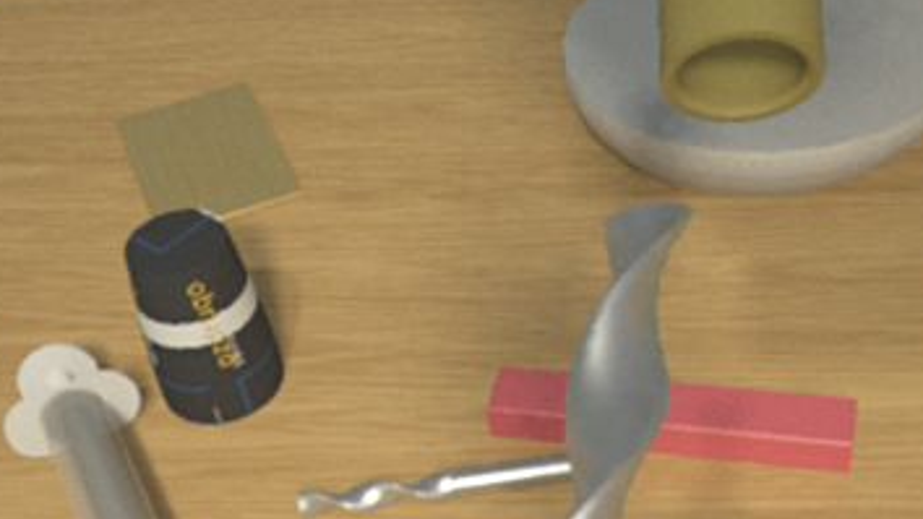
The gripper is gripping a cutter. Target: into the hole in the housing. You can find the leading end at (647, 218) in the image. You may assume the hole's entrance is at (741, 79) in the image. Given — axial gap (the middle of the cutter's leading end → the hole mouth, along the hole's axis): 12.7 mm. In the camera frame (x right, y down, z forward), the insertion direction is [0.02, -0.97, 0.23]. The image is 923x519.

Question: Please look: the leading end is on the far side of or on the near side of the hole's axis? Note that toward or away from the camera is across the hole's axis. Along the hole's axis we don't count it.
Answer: Far side

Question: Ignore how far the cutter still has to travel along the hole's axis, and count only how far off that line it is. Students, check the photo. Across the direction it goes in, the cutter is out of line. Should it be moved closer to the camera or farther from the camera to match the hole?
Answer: Closer

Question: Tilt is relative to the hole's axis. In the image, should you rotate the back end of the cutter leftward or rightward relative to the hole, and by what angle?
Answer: Rightward, 8°

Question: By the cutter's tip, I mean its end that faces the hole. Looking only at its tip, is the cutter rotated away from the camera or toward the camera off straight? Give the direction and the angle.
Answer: Away from the camera, 12°

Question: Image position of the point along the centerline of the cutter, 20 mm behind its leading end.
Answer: (626, 347)

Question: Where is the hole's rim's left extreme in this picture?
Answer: (677, 84)

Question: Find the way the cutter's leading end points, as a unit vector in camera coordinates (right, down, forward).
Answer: [0.18, -0.90, 0.40]

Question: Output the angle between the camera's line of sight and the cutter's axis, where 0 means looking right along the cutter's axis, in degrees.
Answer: 52

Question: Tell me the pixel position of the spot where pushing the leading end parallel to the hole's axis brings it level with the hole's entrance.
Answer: (646, 130)

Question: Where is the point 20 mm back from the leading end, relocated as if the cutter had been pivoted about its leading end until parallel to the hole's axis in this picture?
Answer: (649, 362)

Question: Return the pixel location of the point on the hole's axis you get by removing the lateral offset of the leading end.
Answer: (744, 173)

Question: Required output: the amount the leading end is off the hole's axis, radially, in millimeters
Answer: 16.1
